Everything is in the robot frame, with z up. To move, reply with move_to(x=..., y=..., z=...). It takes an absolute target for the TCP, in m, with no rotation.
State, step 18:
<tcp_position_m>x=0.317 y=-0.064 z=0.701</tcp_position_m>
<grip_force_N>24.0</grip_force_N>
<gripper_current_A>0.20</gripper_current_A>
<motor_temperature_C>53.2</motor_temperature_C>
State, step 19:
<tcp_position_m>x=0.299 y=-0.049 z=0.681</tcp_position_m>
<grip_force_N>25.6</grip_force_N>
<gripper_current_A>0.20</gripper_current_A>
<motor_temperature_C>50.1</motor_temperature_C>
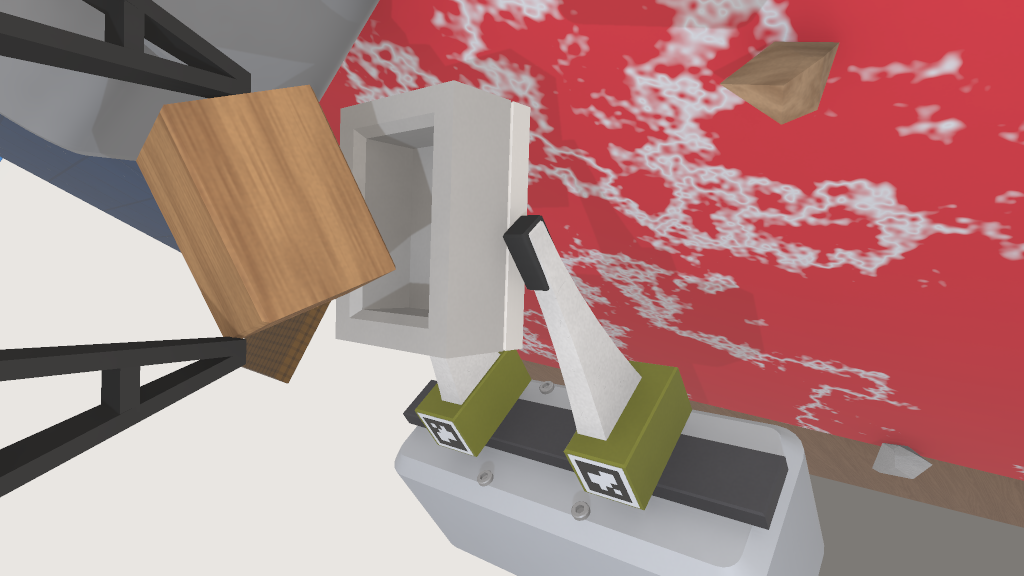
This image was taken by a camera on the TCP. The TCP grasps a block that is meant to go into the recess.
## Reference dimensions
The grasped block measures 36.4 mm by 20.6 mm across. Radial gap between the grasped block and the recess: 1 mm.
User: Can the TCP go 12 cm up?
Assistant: move_to(x=0.299, y=-0.049, z=0.801)
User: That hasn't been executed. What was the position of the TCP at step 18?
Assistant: x=0.317 y=-0.064 z=0.701
